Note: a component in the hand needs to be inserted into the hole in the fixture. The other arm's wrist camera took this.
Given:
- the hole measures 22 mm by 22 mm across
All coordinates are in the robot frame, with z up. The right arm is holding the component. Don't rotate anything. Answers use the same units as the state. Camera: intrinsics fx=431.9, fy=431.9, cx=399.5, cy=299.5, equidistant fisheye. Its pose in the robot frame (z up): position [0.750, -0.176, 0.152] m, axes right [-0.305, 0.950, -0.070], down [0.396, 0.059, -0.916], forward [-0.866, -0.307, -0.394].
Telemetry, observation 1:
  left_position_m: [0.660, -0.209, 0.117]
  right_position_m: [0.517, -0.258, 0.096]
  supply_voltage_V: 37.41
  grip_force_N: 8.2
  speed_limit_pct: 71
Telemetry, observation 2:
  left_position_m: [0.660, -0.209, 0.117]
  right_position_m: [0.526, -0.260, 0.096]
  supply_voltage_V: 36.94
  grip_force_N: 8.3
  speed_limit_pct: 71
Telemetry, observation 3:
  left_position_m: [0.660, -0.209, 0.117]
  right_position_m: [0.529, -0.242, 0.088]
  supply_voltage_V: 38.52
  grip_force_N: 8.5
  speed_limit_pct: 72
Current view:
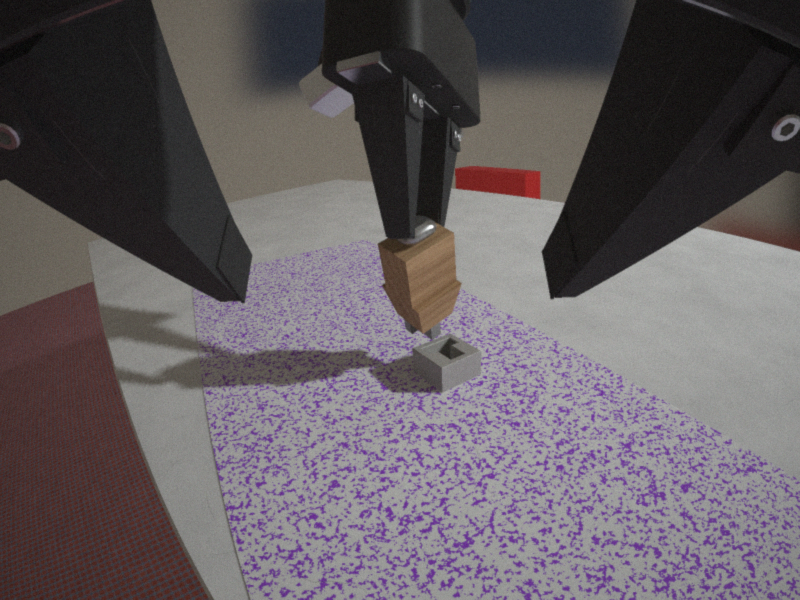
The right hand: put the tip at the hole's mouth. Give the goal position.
[0.543, -0.226, 0.083]

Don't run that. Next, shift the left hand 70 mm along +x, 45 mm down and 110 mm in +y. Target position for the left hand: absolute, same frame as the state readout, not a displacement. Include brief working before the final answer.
Now at [0.660, -0.209, 0.117]
Move by [0.070, 0.110, -0.045]
x: 0.660 + 0.070 = 0.730
y: -0.209 + 0.110 = -0.099
z: 0.117 - 0.045 = 0.072
Final answer: [0.730, -0.099, 0.072]
